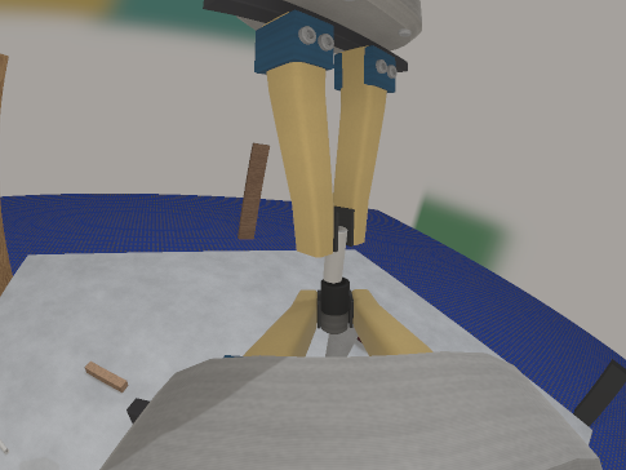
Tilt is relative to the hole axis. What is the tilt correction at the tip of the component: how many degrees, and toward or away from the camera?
7° toward the camera
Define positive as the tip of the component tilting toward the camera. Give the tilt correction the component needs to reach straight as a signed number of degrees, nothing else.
7
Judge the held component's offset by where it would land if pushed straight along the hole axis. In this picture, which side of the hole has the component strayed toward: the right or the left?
It has strayed toward the left.
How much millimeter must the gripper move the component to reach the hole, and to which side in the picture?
1 mm to the right
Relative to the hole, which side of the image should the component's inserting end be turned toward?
Right
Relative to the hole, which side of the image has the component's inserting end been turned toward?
Left
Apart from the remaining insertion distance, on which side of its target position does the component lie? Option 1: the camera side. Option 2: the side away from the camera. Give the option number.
1
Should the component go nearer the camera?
No
